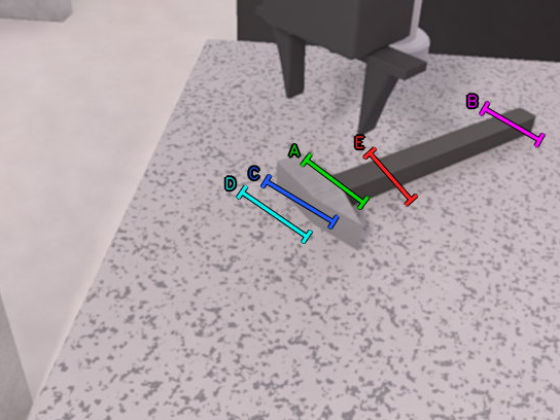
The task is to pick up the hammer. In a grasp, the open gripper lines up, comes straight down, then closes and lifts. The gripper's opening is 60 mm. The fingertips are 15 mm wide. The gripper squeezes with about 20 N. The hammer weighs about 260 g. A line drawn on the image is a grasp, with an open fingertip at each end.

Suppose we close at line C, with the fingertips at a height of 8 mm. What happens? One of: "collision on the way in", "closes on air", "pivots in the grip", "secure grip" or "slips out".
collision on the way in
